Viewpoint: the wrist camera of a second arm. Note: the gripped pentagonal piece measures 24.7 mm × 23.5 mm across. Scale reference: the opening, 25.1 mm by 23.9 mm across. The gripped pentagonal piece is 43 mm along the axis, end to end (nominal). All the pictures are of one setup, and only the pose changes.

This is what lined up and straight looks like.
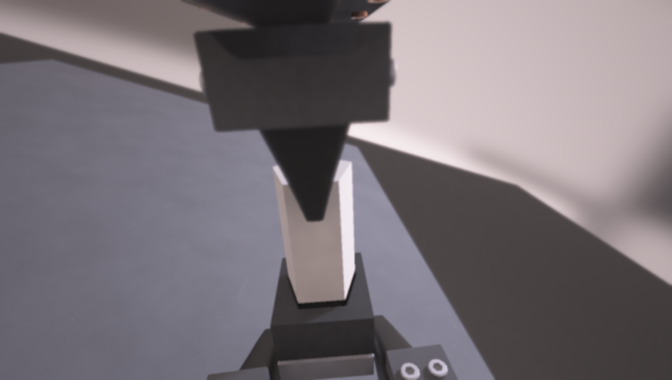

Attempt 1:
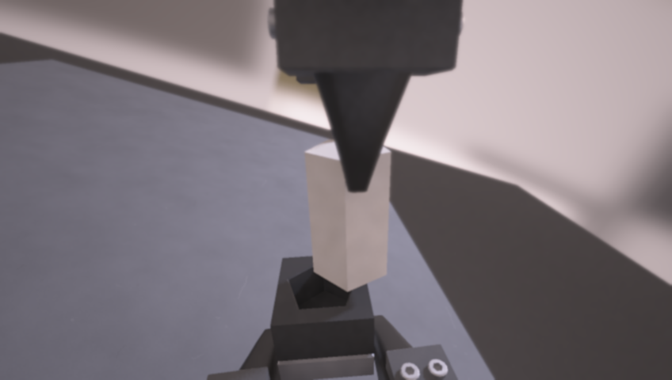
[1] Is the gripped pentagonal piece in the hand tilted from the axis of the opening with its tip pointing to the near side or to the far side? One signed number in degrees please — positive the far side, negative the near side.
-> -2

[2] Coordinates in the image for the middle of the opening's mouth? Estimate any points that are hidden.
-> (322, 283)

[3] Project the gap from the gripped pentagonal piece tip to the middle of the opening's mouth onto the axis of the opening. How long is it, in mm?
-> 8 mm

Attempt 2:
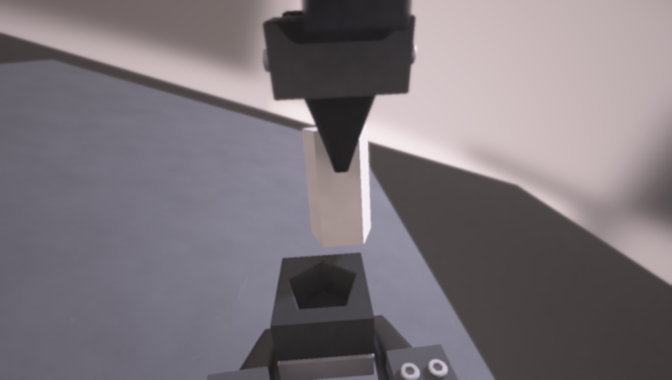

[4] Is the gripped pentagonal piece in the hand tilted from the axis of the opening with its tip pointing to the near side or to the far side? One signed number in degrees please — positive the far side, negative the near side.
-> -9

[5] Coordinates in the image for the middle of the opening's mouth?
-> (322, 283)

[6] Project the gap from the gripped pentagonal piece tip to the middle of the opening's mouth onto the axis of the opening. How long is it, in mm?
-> 9 mm

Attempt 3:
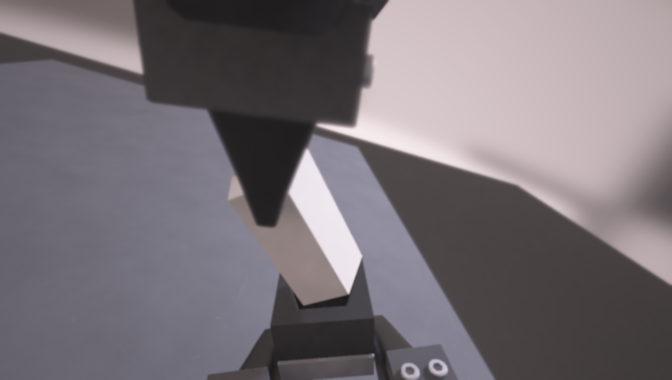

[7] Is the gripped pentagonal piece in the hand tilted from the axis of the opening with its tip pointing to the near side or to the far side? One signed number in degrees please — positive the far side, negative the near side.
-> 4

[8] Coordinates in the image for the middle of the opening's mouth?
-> (322, 283)

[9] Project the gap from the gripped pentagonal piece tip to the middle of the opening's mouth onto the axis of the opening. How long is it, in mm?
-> 8 mm

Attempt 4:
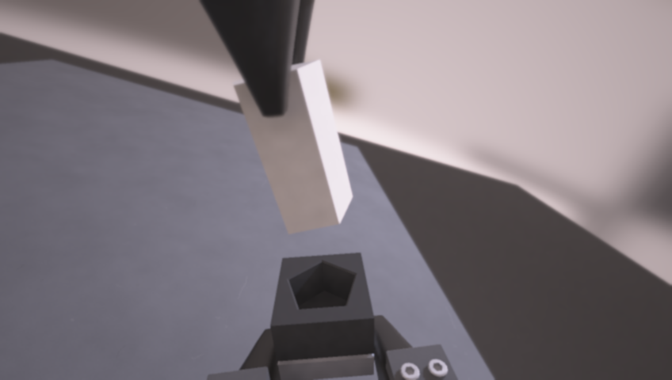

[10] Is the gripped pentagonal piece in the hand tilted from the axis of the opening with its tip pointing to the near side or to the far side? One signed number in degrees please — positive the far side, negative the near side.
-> 1

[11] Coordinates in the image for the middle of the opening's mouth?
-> (322, 283)

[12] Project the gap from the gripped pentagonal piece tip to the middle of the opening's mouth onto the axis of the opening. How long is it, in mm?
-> 30 mm

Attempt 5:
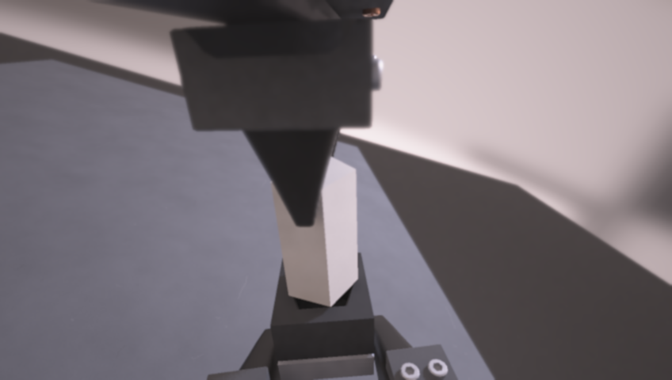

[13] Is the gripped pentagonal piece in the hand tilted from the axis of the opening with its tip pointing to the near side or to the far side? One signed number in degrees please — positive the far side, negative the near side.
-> 2

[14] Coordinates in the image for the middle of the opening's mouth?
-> (322, 283)

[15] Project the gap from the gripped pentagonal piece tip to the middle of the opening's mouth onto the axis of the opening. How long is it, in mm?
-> 2 mm

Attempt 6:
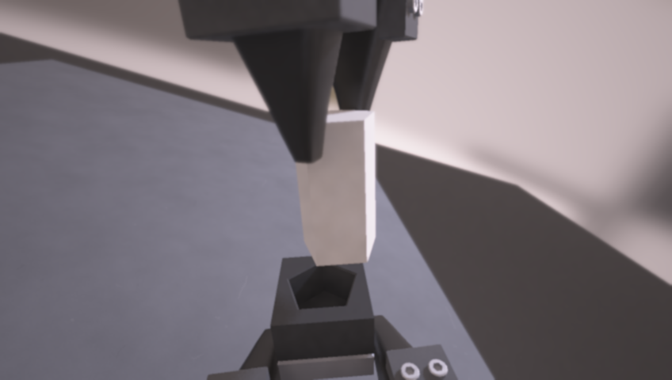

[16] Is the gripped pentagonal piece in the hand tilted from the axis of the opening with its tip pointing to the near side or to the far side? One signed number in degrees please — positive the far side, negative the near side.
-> -3

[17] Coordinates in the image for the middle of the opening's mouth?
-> (322, 283)

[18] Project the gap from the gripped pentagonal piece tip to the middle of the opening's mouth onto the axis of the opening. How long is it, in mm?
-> 18 mm

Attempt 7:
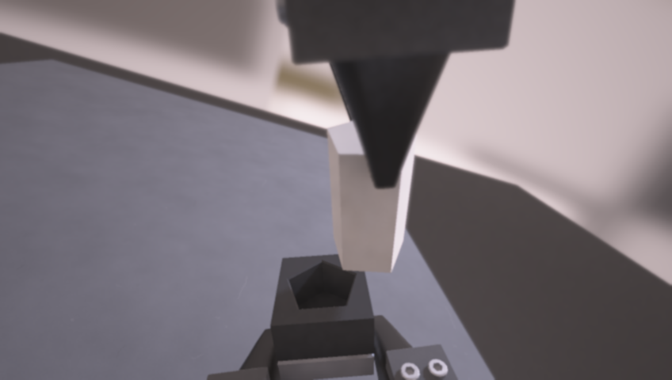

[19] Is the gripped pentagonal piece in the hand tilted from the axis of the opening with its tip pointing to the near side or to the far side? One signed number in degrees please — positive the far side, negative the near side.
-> 11

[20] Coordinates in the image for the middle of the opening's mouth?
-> (322, 283)

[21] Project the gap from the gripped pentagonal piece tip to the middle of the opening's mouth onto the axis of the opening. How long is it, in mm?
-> 14 mm
